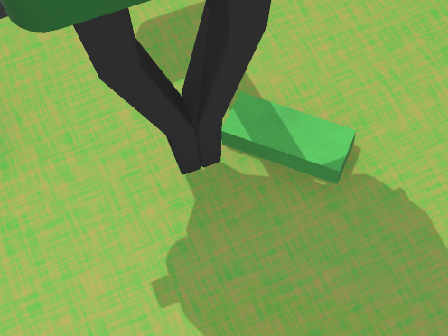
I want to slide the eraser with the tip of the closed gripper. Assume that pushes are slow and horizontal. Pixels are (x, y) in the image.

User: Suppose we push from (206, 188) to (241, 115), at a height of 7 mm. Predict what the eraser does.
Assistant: It slides, and turns clockwise by about 35° (seen from above).
